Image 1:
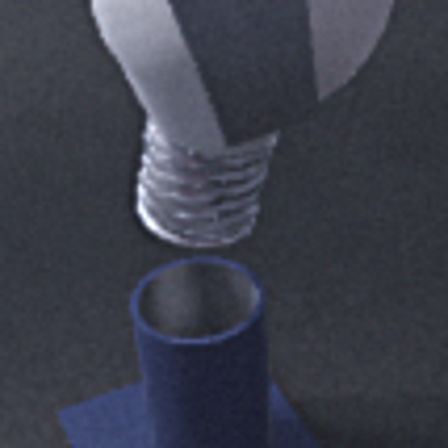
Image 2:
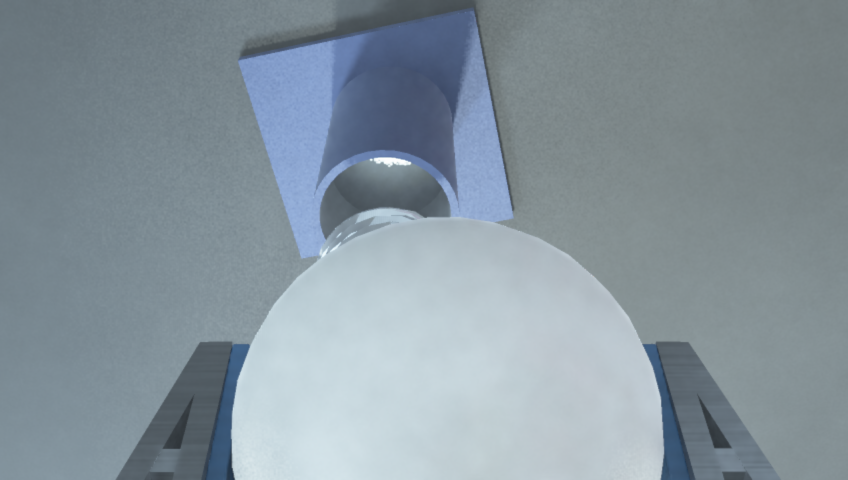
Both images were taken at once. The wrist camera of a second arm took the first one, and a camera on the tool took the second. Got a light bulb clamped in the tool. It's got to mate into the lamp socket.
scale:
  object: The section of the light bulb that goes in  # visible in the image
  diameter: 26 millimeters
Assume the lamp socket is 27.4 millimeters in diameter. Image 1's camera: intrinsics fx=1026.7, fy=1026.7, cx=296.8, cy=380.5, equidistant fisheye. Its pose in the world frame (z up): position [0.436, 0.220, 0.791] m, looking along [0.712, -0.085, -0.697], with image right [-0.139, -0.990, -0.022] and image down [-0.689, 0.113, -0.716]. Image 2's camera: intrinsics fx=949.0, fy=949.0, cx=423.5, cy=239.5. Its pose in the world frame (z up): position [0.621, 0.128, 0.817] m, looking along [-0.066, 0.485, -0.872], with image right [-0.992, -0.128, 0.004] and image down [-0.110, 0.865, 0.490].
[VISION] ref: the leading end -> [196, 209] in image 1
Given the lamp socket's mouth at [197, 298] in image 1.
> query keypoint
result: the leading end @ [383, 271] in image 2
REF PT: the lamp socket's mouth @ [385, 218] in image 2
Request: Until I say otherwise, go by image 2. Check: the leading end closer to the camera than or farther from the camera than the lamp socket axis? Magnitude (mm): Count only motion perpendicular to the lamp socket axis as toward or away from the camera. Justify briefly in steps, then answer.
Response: Image 2: leading end at [383, 271], lamp socket at [385, 218]
Image 1: leading end at [196, 209], lamp socket at [197, 298]
Let g be the gap along the axis, d the offset away from image 2's camera, and s the offset to the right in image 2
s ≈ 0.2 mm
In image 2 it looks 9.8 mm out along the axis: 0.47 g + 0.88 d = 9.8
In image 1 it looks 18.8 mm out along the axis: 0.77 g - 0.03 d - 0.63 s = 18.8
Solving: g = 24.5 mm, d = -2.0 mm
Answer: Closer, 2.0 mm
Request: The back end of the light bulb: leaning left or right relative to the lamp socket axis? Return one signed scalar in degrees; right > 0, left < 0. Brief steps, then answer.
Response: Leading end at [383, 271]
50 mm back along its center line: [434, 398]
If it were straight, that would be at [371, 458]
The difference has a component of 58.6 px right
At about 7.32 px/mm, that's 58.6 / 7.32 = 8.0 mm
Its back end leans asin(8.0 / 50) = 9° that way, so its leading end points left
Answer: 9
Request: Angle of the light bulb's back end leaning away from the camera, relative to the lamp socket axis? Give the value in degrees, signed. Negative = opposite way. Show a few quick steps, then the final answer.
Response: Leading end at [383, 271]
50 mm back along its center line: [434, 398]
If it were straight, that would be at [371, 458]
The difference has a component of 55.5 px closer to the camera
At about 5.67 px/mm, that's 55.5 / 5.67 = 9.8 mm
Its back end leans asin(9.8 / 50) = 11° that way, so its leading end points farther from the camera
Answer: -11
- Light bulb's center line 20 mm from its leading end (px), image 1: [210, 136]
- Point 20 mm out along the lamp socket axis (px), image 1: [189, 226]
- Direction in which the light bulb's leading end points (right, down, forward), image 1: [-0.20, 0.61, 0.76]
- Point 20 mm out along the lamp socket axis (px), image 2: [382, 267]
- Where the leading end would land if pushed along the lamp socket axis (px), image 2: [387, 210]
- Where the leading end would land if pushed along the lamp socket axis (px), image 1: [205, 298]
